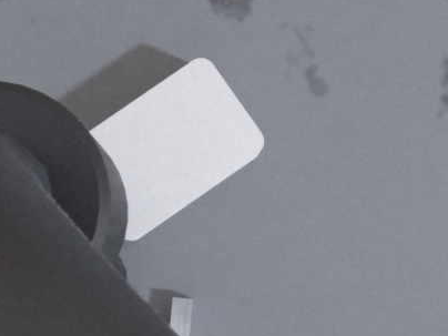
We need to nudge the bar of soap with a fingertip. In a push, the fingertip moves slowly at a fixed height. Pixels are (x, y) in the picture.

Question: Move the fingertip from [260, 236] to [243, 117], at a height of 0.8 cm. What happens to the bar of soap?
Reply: It slides, and turns counterclockwise by about 30° (seen from above).
